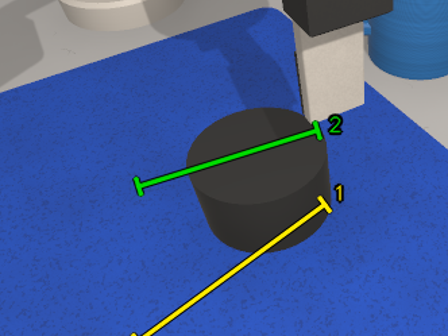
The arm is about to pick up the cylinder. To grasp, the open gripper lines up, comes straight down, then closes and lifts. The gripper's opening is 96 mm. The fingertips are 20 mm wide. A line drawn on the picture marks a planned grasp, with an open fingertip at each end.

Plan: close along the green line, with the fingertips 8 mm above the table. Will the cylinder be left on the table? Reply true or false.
true
